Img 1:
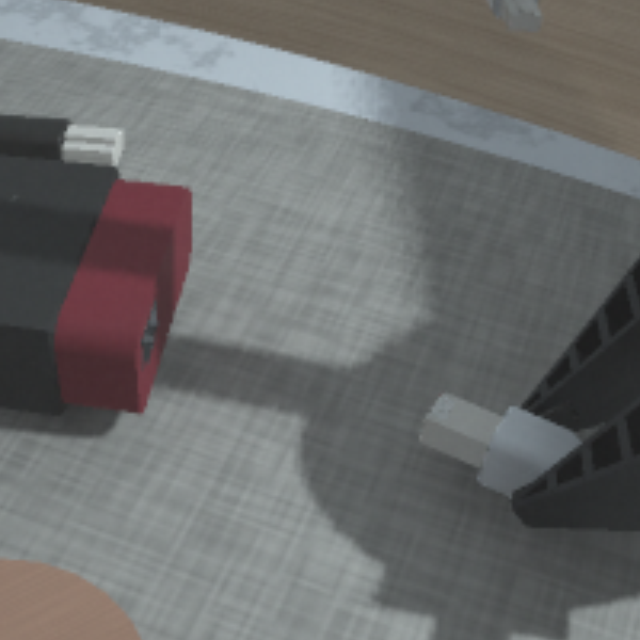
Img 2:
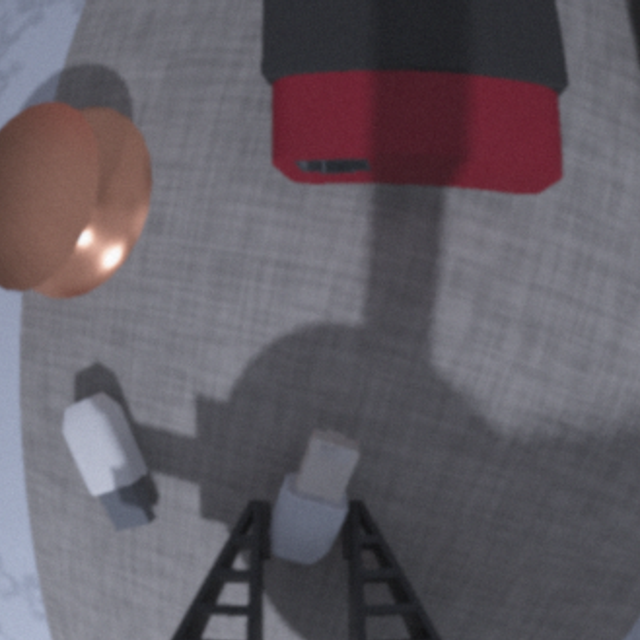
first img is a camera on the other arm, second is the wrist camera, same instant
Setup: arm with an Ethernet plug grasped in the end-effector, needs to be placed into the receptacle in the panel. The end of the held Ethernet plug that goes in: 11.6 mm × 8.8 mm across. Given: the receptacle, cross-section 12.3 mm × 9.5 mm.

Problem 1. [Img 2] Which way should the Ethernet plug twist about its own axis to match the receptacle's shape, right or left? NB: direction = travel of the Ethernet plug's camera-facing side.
left
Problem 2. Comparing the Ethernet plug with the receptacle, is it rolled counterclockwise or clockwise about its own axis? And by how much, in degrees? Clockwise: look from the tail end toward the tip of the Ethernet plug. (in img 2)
clockwise, 12 degrees
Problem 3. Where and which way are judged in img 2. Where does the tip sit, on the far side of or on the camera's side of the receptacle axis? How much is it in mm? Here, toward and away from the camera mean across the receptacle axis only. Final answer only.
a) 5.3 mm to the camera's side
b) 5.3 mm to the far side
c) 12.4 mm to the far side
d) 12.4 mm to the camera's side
c
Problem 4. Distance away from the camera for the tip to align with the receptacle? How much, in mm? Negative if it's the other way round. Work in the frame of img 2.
-12.4
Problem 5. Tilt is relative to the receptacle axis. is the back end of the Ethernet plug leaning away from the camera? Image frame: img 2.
yes
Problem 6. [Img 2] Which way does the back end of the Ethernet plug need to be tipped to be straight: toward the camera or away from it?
The back end needs to be tipped toward the camera.
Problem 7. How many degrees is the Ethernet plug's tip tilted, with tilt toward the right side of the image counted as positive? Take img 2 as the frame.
19°
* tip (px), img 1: (430, 416)
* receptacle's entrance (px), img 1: (149, 332)
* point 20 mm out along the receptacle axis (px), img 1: (242, 345)
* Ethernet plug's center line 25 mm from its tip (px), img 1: (535, 461)
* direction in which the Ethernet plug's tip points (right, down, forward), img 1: [-0.86, -0.40, 0.31]
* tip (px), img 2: (337, 440)
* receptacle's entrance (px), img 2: (333, 165)
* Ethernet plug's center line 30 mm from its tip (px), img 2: (299, 535)
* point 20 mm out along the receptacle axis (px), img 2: (333, 260)
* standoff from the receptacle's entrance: 62.0 mm
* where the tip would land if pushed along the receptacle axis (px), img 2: (340, 179)
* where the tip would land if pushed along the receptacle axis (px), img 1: (151, 373)
